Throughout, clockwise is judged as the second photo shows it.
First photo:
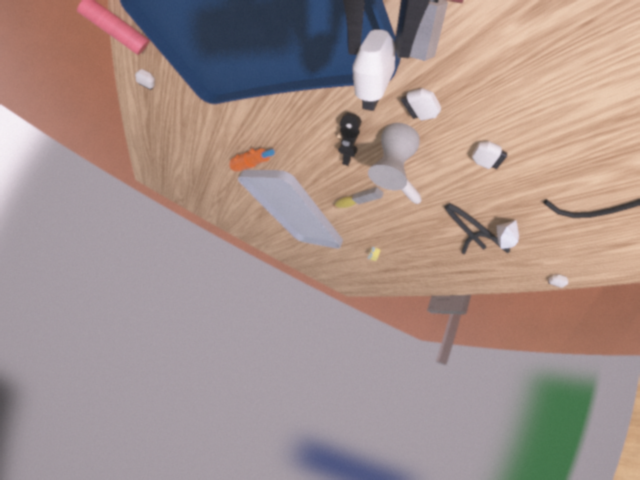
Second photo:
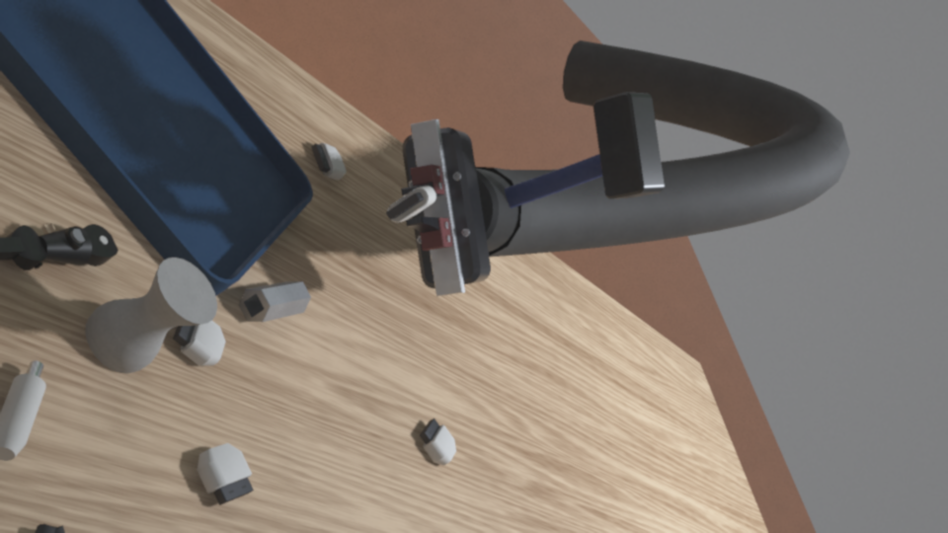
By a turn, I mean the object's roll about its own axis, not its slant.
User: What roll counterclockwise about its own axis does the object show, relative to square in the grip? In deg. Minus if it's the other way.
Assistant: 21
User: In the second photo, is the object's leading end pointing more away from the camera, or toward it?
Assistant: Toward
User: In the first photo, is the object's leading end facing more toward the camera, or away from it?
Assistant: Away
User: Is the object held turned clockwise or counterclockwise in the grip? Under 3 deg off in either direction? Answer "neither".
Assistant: Counterclockwise
